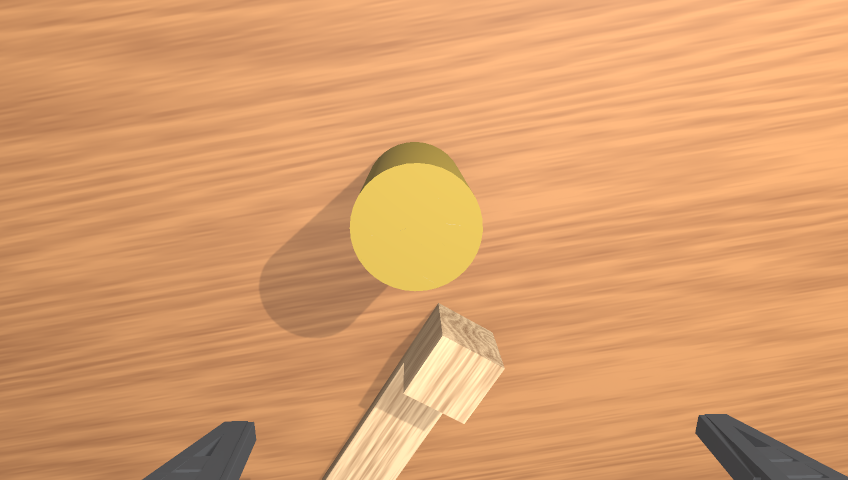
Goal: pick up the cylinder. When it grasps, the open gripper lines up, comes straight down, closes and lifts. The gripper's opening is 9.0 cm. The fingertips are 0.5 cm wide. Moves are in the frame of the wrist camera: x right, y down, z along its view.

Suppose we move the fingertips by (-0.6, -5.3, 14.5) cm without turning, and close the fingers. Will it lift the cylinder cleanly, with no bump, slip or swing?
Yes

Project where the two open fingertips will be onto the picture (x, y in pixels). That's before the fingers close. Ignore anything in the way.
(343, 210) and (524, 209)

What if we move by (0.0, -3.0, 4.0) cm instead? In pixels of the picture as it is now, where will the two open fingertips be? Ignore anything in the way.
(304, 269) and (618, 267)

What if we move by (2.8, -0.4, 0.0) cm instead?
(393, 408) and (830, 402)
